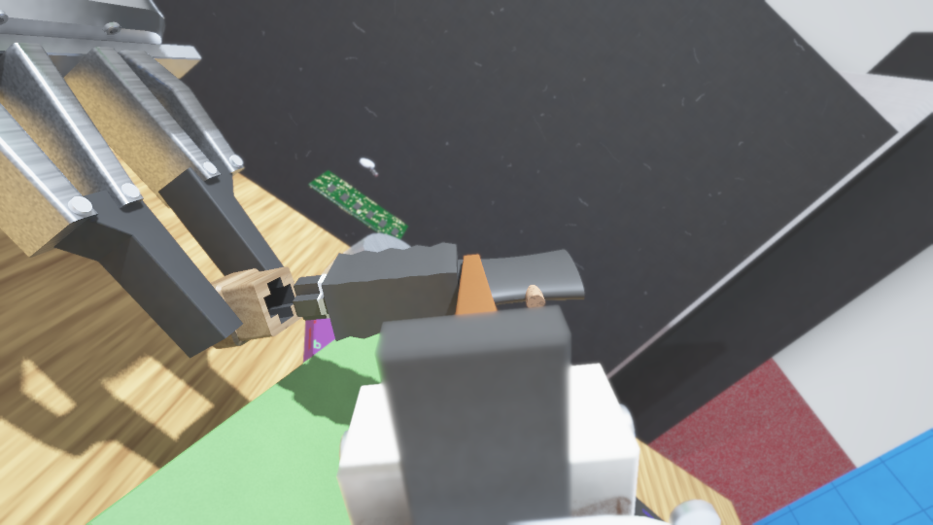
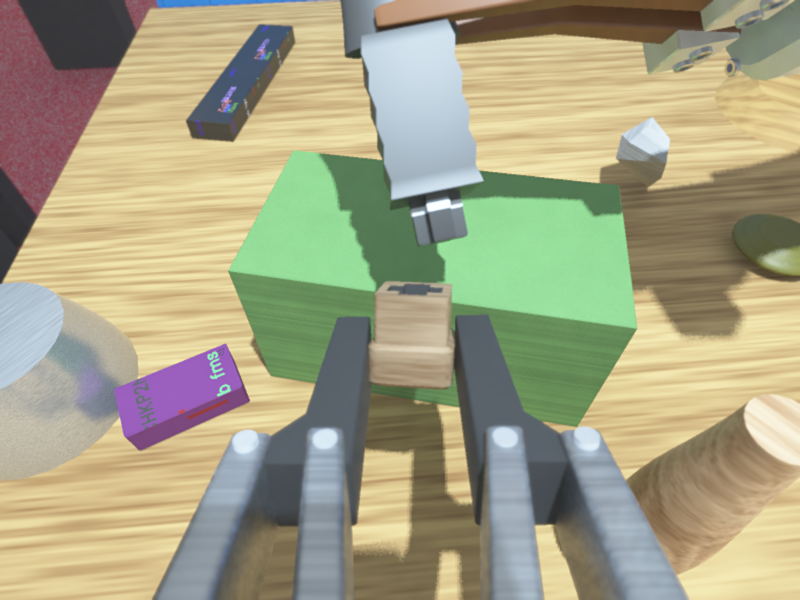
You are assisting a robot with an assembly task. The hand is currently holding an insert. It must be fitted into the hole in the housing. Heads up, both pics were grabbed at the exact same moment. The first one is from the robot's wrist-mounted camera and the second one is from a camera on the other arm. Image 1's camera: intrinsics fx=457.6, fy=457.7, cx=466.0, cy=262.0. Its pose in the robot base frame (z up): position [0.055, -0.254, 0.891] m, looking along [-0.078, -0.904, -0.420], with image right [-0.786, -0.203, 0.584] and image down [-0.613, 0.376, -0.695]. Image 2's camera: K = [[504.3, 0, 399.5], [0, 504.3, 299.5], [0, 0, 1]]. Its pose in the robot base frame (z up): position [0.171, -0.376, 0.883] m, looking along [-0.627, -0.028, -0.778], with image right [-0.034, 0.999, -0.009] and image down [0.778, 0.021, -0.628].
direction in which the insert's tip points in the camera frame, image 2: [0.20, 0.98, 0.05]

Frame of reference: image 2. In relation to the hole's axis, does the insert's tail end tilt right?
no

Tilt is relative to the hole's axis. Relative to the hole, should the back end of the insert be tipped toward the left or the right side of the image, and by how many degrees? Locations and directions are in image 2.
Toward the right side, 13 degrees
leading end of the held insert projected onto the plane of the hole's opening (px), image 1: x=266, y=304
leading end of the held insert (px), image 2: x=442, y=241
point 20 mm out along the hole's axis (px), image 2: x=416, y=213

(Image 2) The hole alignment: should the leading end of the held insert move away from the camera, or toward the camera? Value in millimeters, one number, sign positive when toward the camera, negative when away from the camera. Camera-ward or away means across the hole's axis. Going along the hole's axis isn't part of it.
-2

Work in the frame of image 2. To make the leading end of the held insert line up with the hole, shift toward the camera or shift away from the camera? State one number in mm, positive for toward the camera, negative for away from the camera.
-2
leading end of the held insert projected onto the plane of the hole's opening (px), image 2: x=440, y=291
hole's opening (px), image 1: x=280, y=300

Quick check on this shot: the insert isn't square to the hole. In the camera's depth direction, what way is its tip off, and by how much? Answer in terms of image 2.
Toward the camera, 9°

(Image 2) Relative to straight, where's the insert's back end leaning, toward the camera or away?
It's leaning away from the camera.

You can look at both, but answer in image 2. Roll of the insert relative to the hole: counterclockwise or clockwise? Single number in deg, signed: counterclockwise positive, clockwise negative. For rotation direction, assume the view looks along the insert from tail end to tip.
11

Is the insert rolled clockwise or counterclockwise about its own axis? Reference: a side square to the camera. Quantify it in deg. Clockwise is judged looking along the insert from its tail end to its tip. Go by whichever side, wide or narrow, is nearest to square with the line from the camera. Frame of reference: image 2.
counterclockwise, 8°
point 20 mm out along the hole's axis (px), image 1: x=331, y=291
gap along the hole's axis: 13 mm
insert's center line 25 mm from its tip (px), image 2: x=422, y=145
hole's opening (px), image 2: x=415, y=289
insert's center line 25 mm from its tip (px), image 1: x=379, y=291
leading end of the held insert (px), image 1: x=300, y=299

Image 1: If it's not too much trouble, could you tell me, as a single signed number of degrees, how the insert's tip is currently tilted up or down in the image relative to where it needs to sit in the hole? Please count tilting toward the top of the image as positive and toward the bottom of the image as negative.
+4°

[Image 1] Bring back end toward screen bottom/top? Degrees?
Toward screen top, 4°

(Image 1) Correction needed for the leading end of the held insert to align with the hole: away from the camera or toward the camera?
away

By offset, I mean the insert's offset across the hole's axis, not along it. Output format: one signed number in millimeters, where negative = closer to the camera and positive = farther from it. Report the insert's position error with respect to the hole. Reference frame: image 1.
-7
